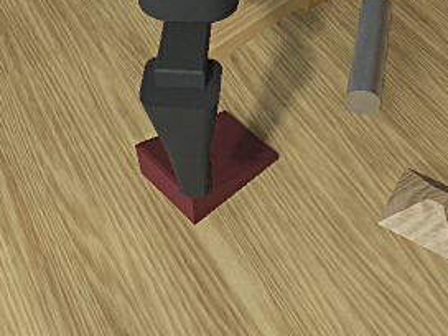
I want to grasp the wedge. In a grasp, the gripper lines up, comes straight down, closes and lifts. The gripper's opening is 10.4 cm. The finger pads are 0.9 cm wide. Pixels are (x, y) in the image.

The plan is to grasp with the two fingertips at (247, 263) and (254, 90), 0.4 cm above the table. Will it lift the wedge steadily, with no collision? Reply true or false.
false
